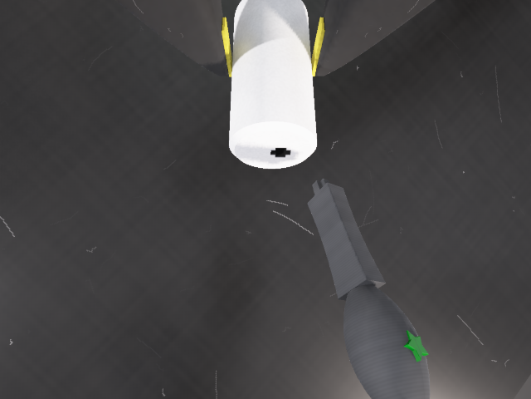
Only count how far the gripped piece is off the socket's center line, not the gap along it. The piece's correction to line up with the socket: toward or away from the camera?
Toward
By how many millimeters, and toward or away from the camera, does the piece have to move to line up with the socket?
3 mm toward the camera.
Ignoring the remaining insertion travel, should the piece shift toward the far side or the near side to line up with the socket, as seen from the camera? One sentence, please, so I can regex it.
It should shift toward the near side.
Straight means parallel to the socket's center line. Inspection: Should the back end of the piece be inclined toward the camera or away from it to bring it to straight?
The back end should be inclined 21° away from the camera.
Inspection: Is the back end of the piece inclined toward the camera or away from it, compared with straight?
The back end is inclined 21° toward the camera.
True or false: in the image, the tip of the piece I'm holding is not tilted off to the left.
False
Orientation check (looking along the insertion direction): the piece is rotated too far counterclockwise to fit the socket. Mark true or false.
False
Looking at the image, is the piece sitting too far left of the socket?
No
